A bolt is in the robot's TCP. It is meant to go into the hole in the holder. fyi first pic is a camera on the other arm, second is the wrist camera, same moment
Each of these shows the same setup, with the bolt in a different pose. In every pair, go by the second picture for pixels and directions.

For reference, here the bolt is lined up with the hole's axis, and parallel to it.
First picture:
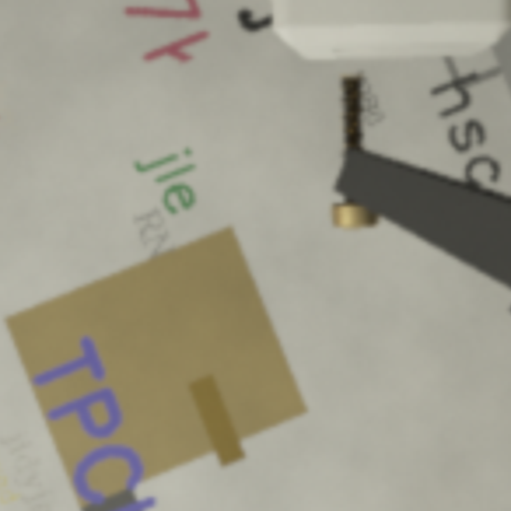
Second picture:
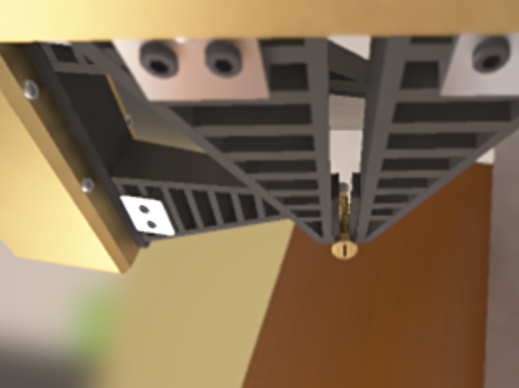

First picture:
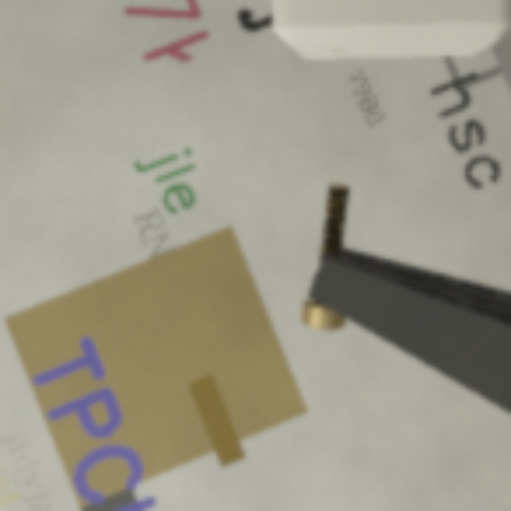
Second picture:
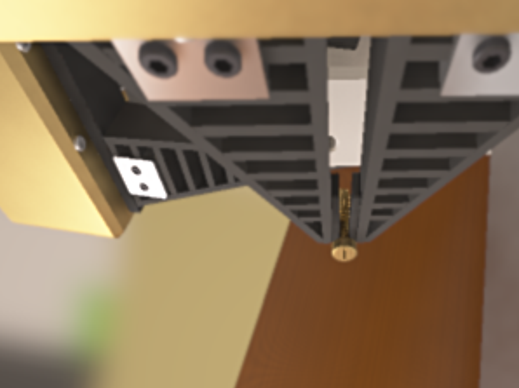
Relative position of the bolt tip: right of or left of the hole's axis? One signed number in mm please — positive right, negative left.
+4.1
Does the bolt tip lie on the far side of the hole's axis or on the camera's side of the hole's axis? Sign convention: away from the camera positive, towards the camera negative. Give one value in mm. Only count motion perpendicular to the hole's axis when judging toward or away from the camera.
+2.6

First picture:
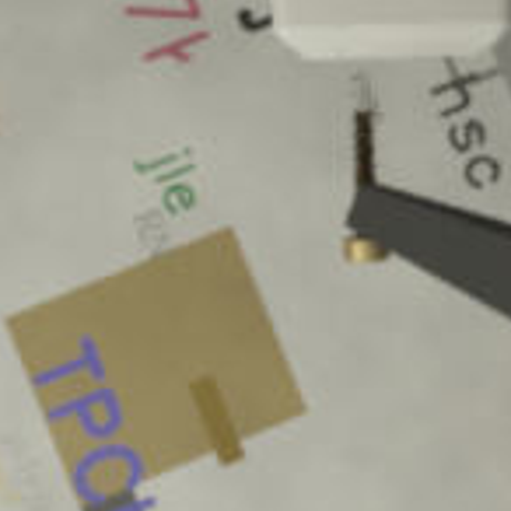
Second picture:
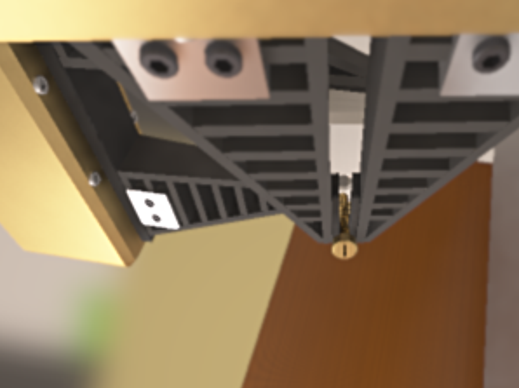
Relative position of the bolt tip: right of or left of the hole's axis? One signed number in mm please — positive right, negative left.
-0.5
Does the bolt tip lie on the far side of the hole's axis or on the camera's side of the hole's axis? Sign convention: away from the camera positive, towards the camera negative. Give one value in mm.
-1.7

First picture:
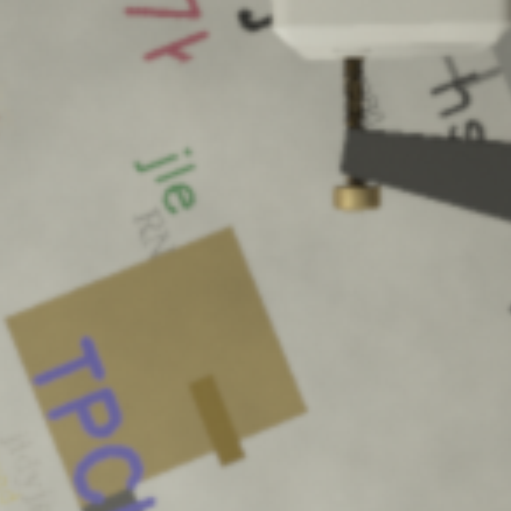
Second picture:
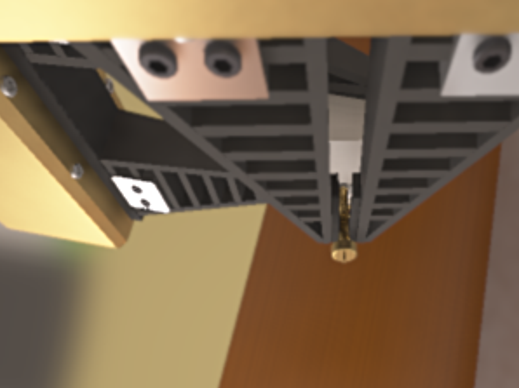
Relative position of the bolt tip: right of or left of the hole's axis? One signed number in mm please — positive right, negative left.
-0.2
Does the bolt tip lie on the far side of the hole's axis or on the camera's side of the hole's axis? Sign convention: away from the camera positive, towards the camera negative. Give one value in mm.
-0.4

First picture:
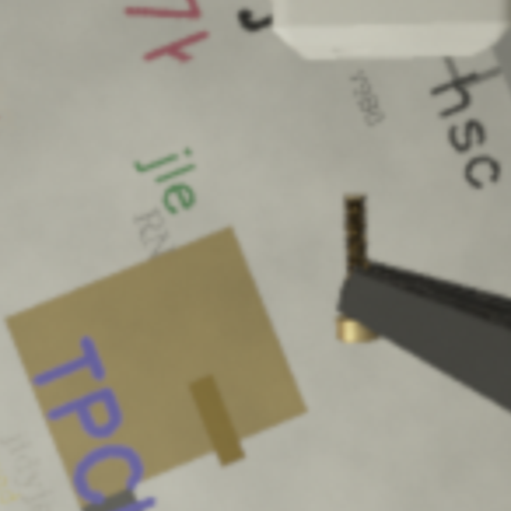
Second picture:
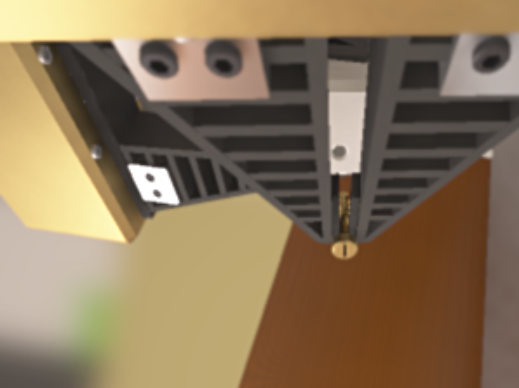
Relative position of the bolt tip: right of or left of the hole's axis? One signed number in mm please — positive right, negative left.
+0.5
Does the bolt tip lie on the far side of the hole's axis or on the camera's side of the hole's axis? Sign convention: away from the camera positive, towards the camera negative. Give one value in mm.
0.0

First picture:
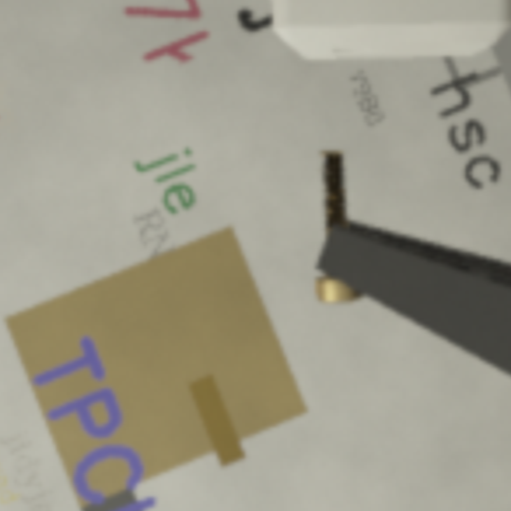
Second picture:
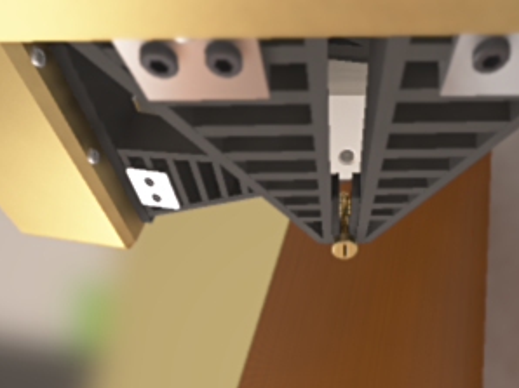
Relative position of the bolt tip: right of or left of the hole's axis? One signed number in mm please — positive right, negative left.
-2.3
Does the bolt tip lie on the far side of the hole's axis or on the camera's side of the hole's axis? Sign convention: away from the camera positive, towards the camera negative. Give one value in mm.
+3.1
